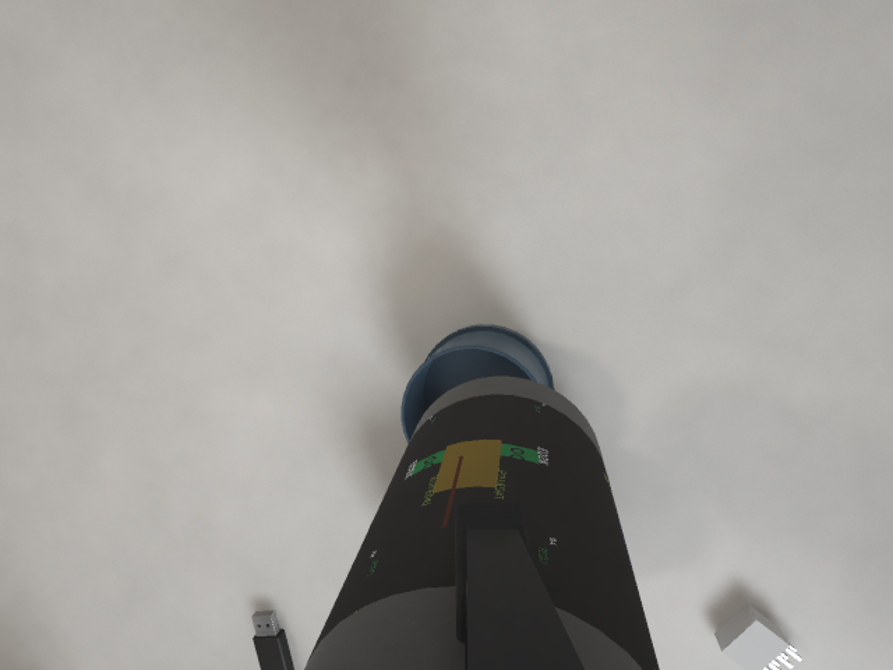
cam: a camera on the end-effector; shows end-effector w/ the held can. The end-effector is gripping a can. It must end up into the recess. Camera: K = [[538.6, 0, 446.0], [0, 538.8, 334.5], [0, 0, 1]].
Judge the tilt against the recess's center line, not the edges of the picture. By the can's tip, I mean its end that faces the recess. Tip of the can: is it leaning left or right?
Left.
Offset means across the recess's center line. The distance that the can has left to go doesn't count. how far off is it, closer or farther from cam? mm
closer, 10 mm
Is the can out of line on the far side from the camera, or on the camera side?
On the camera side, 10 mm.
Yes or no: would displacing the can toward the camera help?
No
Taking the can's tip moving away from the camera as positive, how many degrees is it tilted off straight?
-5.0°
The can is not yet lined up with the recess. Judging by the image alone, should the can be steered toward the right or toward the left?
Toward the left
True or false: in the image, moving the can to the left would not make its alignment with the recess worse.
True
